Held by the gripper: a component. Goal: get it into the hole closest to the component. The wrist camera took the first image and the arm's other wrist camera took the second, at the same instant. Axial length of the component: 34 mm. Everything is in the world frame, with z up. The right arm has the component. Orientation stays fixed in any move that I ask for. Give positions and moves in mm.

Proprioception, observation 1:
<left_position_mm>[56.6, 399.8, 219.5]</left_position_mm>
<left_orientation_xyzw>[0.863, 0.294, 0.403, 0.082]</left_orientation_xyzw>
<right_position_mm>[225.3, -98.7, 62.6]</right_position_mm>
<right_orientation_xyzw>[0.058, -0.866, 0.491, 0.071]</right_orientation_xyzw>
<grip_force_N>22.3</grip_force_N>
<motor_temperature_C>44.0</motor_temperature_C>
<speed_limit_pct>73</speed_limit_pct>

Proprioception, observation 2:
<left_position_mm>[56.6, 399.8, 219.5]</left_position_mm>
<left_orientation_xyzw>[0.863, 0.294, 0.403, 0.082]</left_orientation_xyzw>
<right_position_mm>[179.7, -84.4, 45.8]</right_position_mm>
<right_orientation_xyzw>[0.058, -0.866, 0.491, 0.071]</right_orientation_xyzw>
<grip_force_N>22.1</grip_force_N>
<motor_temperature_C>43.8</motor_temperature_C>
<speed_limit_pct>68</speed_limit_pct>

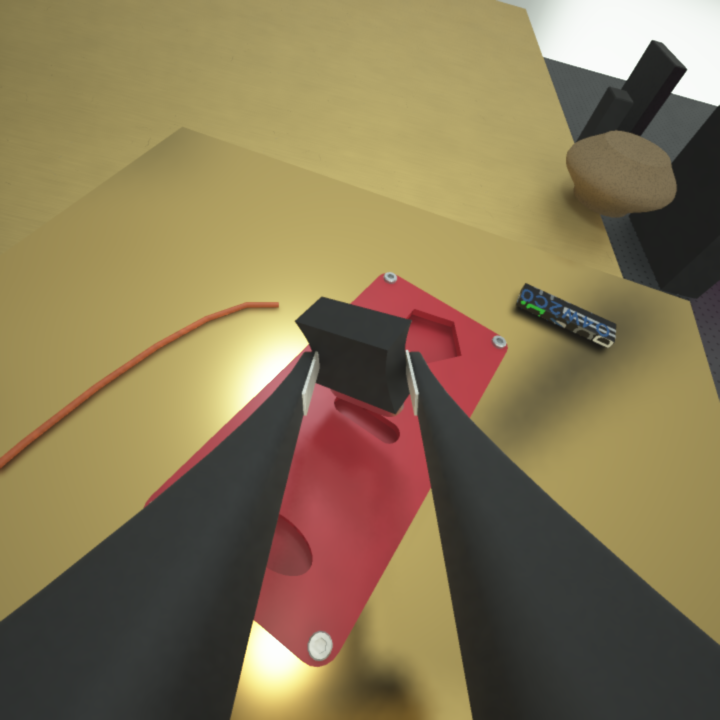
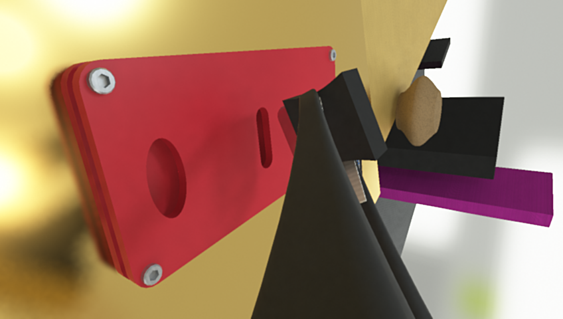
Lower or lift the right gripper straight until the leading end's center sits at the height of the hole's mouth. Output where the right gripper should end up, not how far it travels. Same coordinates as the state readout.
[179.7, -84.4, 27.9]
